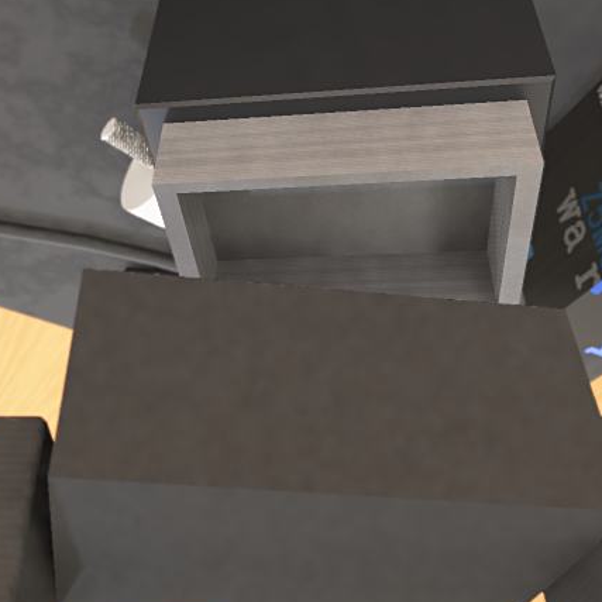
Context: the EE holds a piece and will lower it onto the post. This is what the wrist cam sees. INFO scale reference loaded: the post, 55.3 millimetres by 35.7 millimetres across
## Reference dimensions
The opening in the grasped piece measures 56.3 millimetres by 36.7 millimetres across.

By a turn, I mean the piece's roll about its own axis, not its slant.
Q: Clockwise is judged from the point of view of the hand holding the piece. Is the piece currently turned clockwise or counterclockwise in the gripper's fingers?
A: Clockwise
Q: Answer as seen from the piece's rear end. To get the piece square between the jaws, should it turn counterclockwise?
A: Yes
